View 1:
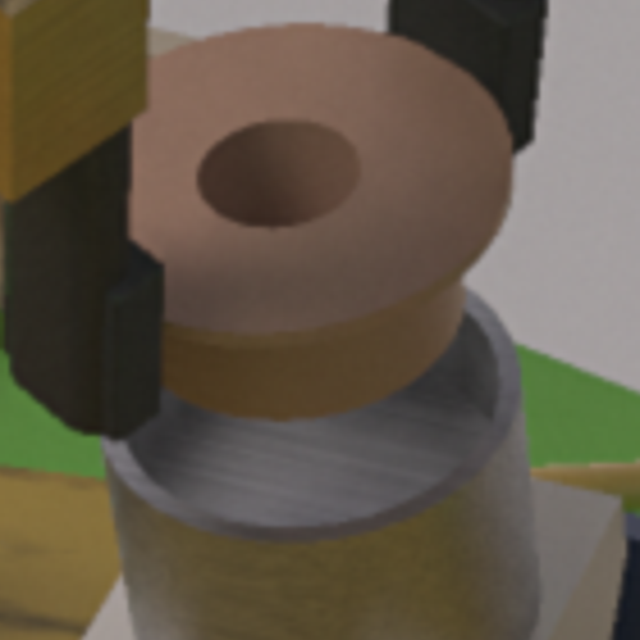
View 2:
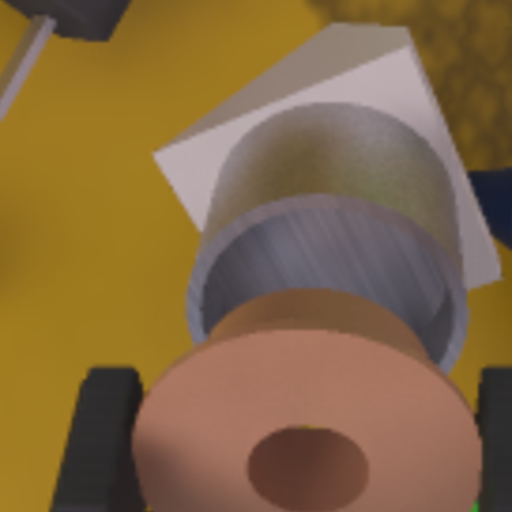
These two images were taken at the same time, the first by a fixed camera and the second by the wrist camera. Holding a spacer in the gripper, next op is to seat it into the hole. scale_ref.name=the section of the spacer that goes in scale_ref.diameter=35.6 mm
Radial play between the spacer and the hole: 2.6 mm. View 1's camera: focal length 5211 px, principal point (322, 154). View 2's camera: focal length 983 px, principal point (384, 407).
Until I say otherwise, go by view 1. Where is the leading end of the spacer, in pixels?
(295, 303)

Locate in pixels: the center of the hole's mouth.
(308, 391)

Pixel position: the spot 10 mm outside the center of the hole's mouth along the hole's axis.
(299, 323)

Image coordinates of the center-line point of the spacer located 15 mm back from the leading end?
(281, 196)

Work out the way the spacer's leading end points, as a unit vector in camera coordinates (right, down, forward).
[0.09, 0.75, 0.65]

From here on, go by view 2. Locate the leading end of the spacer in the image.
(315, 386)

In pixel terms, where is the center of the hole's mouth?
(327, 321)

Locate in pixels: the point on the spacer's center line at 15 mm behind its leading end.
(309, 455)

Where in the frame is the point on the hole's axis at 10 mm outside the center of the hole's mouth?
(324, 359)

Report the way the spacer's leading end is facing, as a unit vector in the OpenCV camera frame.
[0.00, -0.65, 0.76]

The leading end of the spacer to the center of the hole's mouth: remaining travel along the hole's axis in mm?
14.7 mm

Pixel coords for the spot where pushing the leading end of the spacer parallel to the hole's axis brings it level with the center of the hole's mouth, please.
(320, 328)

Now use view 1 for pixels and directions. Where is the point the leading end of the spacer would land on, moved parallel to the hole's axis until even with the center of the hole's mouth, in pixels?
(309, 403)

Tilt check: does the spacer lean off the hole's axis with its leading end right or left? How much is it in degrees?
0 deg

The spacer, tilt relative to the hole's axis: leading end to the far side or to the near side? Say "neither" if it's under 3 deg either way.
neither

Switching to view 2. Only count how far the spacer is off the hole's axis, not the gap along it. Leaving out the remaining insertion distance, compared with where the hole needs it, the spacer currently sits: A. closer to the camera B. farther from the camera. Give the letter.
B

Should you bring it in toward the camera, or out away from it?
In toward the camera
